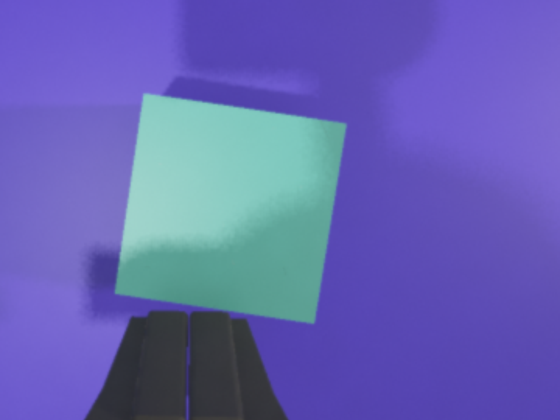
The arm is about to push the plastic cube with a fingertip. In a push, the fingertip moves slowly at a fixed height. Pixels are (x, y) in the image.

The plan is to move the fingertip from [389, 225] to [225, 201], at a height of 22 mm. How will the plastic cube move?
It slides along with almost no turn.
